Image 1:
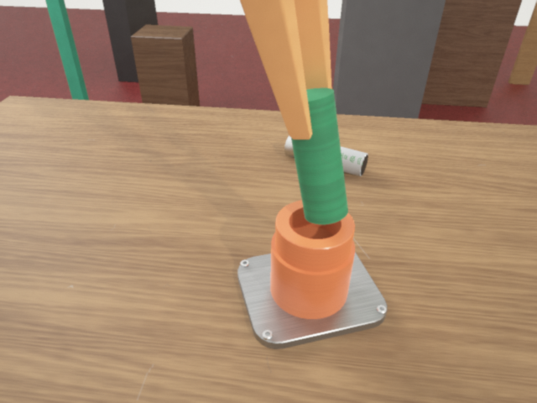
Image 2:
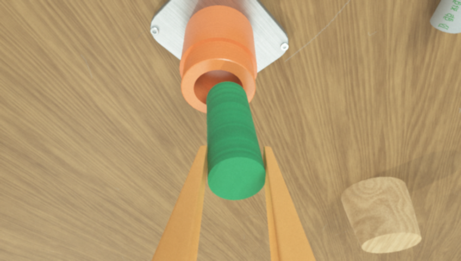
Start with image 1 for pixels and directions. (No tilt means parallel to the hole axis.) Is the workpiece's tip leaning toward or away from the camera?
It's leaning toward the camera.

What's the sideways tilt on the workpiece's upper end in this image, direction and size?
Left, 13°

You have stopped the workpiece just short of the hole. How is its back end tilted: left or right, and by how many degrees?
Left, 13°

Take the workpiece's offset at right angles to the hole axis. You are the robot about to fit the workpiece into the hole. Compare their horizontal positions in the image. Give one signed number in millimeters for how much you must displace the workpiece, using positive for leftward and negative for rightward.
+4.9 mm

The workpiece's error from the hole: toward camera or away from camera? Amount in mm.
Away from camera, 2.9 mm.

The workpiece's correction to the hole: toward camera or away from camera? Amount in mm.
Toward camera, 2.9 mm.
